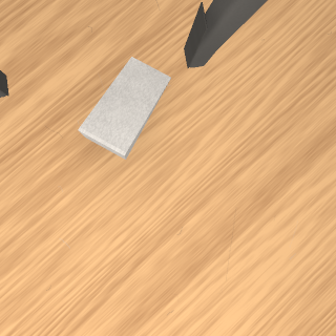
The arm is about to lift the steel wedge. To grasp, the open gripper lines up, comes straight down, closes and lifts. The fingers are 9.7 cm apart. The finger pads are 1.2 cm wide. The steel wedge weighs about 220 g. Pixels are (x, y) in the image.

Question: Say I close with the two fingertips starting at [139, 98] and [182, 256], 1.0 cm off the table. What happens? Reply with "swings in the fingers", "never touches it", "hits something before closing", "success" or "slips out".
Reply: hits something before closing
